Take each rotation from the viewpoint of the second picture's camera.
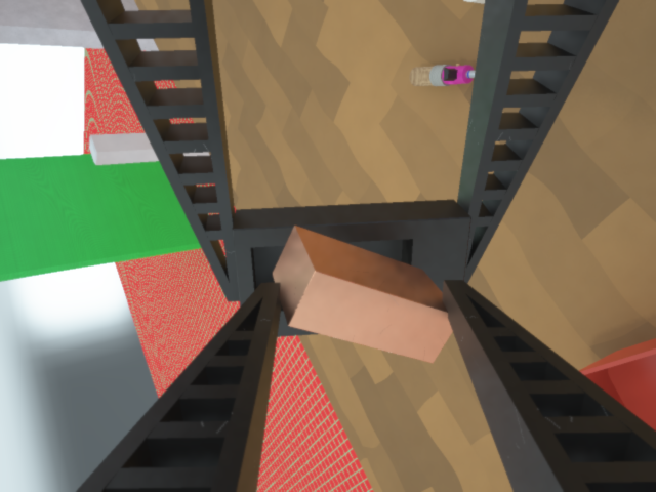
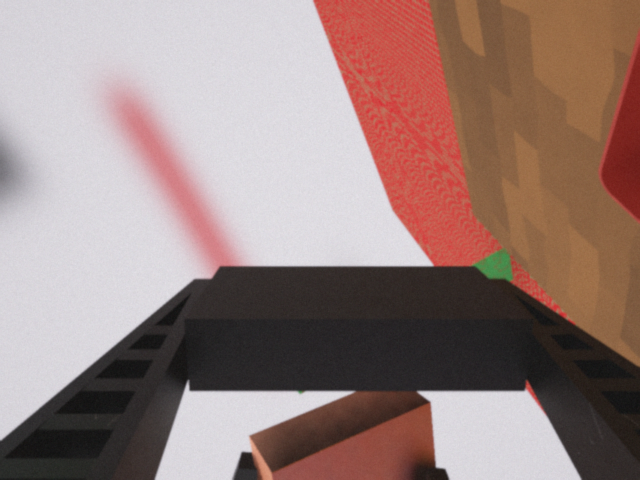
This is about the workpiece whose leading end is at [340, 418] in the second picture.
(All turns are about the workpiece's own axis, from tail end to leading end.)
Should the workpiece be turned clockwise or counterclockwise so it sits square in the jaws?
clockwise
